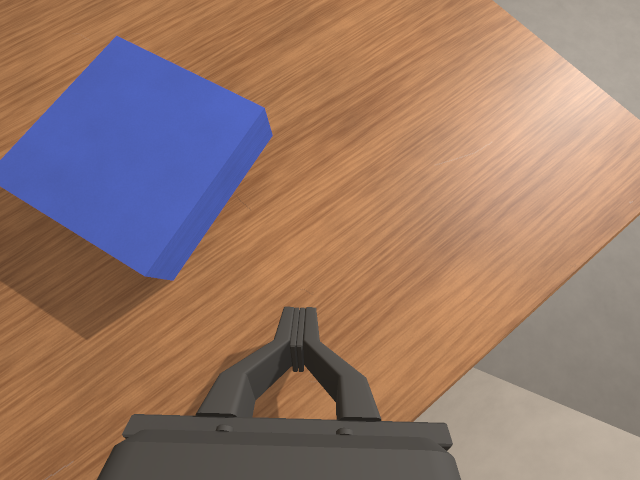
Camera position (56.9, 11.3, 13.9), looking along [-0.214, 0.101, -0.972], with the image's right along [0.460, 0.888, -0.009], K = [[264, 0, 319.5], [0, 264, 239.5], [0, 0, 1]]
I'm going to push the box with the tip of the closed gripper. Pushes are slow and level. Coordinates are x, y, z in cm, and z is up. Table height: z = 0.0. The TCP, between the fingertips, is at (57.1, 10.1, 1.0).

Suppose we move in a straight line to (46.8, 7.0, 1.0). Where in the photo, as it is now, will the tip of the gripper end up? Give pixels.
(164, 172)

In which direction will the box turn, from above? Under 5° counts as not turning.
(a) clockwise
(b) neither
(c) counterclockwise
b

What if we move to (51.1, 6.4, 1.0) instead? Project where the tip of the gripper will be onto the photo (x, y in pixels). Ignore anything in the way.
(181, 246)

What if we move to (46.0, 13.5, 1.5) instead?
(265, 106)

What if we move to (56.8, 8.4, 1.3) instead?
(265, 333)

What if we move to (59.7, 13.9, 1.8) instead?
(405, 336)
